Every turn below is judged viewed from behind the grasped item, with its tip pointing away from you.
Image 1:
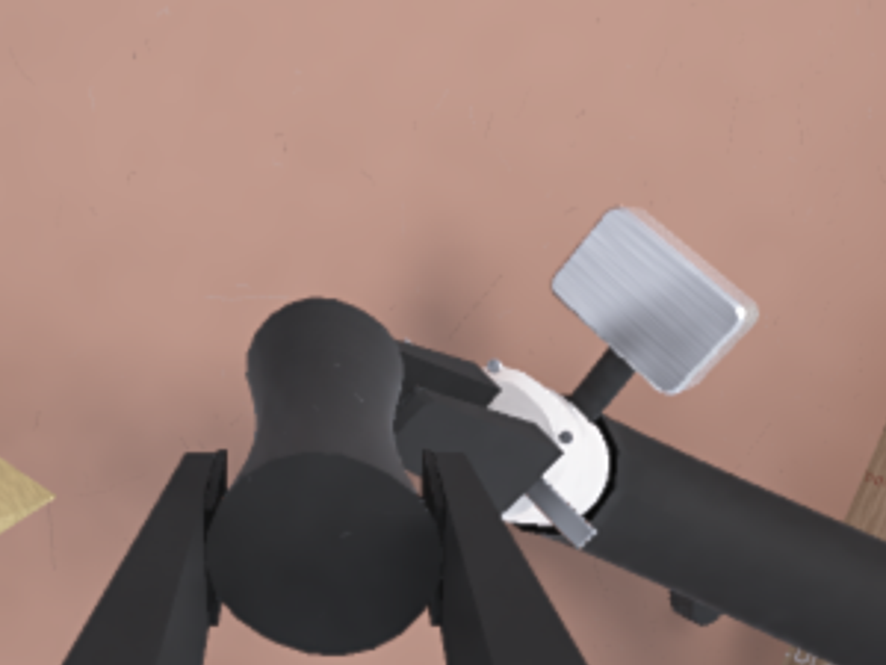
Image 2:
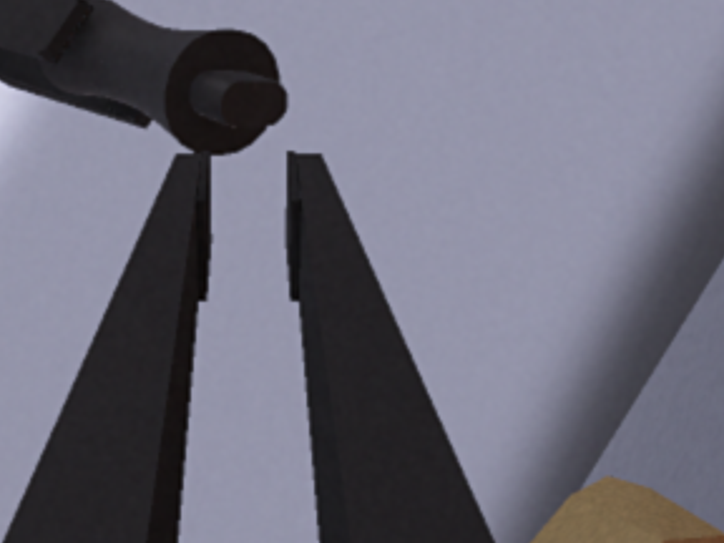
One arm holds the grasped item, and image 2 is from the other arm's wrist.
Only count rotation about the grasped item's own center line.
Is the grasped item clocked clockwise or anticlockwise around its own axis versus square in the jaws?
clockwise
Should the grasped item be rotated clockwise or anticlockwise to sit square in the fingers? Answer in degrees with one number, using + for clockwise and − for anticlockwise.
-30
